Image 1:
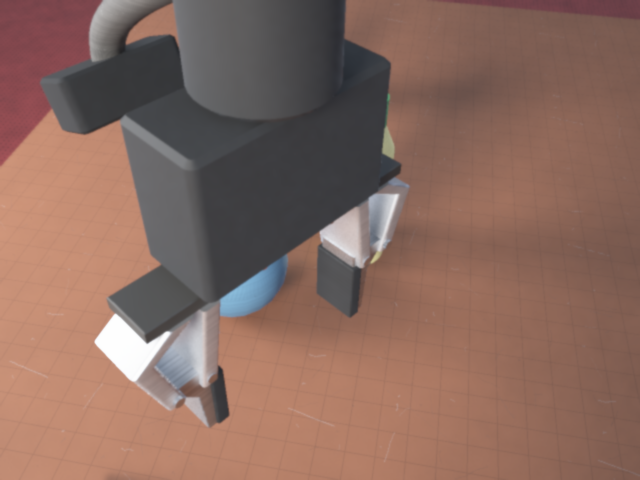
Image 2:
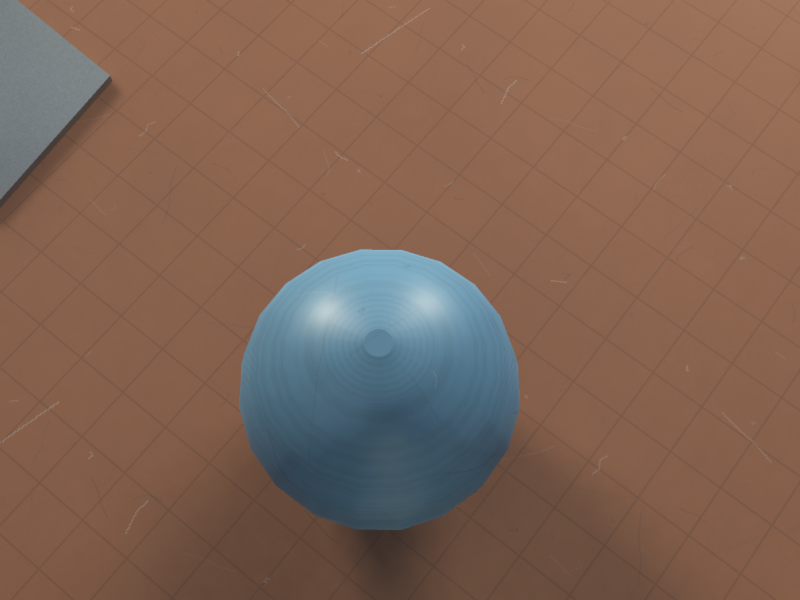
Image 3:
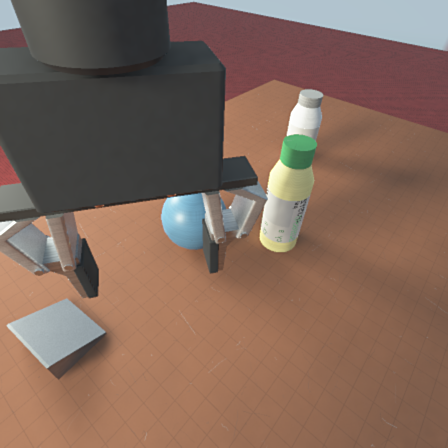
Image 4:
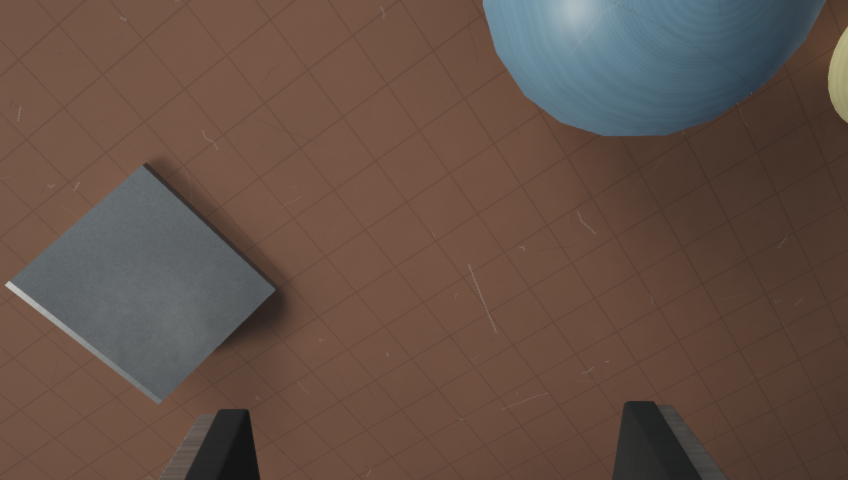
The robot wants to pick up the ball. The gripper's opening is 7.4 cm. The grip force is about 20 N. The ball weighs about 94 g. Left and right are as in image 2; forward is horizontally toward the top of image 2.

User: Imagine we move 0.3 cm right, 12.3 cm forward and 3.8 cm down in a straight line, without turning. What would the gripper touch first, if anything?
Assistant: Nothing
